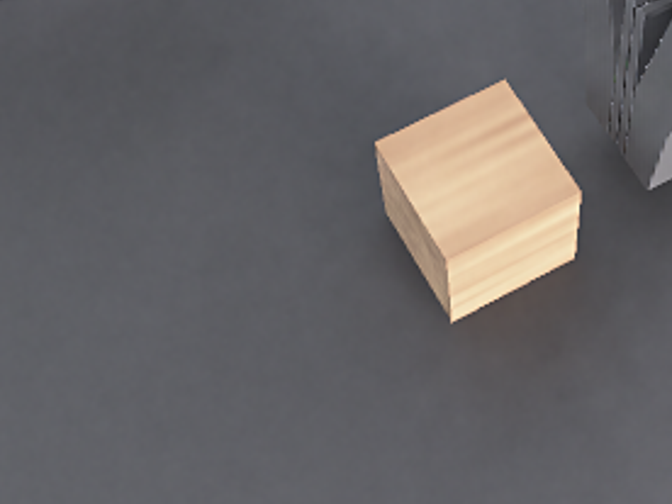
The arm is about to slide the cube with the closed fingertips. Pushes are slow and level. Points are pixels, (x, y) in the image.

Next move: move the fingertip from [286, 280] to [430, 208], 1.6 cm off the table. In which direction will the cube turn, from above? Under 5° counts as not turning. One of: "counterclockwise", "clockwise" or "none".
none
